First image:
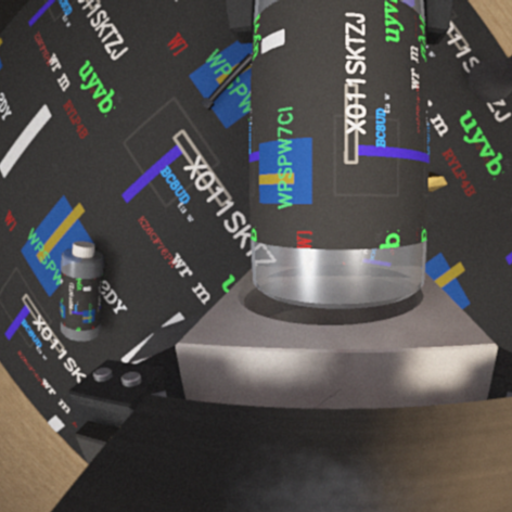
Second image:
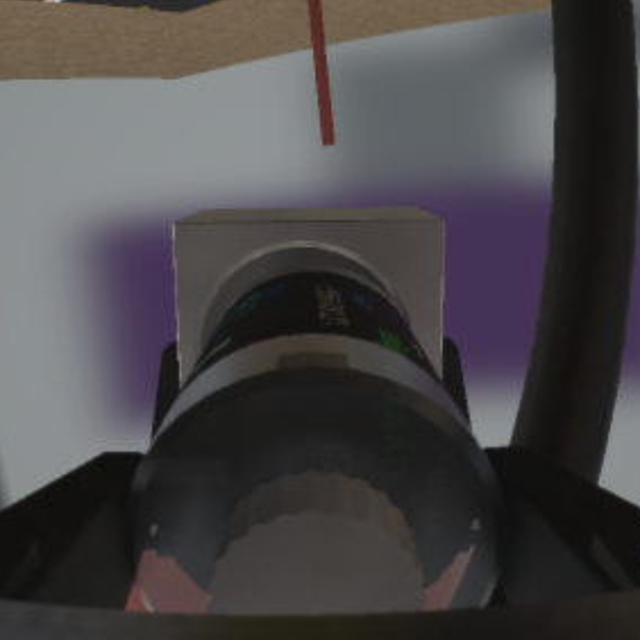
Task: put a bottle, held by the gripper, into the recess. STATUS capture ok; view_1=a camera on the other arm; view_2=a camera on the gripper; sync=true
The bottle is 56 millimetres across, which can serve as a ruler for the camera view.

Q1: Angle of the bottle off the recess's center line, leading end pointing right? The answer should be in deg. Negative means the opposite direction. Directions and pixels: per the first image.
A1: 0
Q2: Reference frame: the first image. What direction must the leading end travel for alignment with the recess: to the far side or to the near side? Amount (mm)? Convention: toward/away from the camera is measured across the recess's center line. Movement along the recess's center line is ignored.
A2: Far side, 2.4 mm
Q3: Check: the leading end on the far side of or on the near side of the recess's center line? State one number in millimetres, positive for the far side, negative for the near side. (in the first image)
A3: -2.4
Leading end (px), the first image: (338, 282)
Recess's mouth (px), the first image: (330, 290)
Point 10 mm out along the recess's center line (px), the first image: (330, 261)
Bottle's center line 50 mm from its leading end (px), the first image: (339, 127)
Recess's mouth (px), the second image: (302, 351)
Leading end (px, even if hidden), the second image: (312, 362)
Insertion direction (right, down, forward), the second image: [-0.02, -0.17, 0.99]
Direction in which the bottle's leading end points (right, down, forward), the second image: [-0.02, -0.17, 0.99]
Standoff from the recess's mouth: 3.5 mm
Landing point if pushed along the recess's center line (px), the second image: (312, 359)
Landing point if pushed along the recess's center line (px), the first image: (338, 292)
